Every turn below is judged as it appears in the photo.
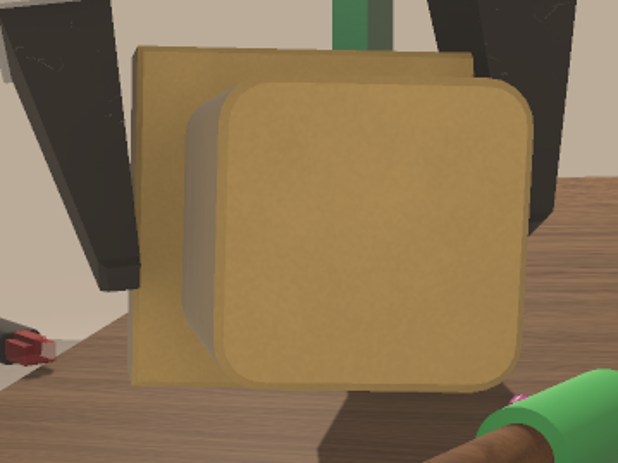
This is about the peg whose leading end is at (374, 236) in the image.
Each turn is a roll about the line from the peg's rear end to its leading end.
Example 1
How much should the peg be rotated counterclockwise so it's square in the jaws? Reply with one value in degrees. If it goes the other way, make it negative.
+7
